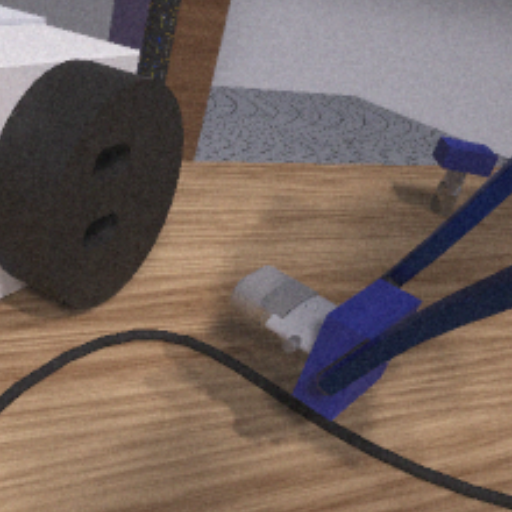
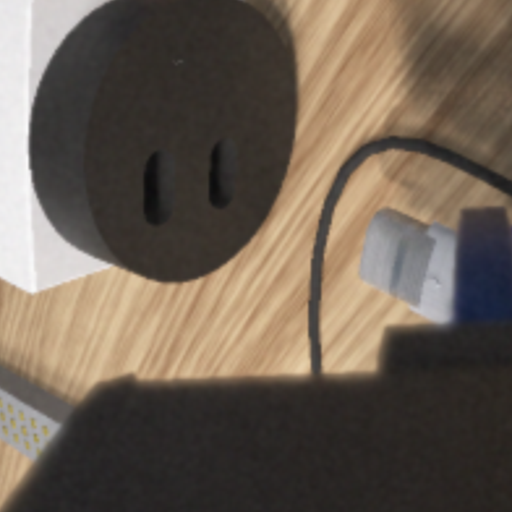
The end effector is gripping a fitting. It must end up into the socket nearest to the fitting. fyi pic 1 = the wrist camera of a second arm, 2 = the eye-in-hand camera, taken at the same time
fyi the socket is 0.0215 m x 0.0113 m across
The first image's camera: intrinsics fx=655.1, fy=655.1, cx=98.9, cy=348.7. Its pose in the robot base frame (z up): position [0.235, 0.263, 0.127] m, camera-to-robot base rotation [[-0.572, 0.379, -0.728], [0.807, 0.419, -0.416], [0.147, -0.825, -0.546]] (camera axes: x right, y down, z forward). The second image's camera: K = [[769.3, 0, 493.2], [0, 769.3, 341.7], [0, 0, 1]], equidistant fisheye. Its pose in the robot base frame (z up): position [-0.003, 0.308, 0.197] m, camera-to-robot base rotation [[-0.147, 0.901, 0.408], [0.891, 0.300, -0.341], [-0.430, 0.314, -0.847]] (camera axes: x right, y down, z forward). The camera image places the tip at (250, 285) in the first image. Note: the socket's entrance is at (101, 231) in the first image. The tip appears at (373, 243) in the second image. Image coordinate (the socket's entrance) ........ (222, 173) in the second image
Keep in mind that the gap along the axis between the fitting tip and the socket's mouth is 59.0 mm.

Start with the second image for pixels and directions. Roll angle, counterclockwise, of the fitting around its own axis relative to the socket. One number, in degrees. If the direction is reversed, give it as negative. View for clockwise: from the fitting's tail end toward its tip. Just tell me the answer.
6

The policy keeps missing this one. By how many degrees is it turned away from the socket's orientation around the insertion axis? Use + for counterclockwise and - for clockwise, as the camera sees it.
6°

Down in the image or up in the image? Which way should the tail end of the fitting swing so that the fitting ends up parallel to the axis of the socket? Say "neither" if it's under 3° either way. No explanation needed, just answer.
up

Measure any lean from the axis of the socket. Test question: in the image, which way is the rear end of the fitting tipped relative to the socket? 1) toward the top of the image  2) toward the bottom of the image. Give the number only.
2

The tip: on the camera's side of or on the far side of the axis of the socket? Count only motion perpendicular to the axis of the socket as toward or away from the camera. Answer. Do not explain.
camera's side

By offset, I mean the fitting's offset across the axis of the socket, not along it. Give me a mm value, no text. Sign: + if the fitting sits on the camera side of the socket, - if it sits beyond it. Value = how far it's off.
3.5

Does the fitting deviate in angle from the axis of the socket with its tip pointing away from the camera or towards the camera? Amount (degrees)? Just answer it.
7° towards

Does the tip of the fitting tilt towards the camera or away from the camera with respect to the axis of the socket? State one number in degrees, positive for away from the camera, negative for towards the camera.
-7
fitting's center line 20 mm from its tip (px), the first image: (305, 318)
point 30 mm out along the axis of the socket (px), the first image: (173, 262)
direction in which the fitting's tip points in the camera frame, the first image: [-0.69, -0.53, 0.50]
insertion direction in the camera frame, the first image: [-0.81, -0.42, 0.42]
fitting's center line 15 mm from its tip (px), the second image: (424, 267)
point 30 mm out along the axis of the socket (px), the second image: (300, 193)
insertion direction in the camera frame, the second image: [-0.89, -0.30, 0.34]
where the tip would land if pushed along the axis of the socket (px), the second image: (208, 196)
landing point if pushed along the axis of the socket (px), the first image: (94, 220)
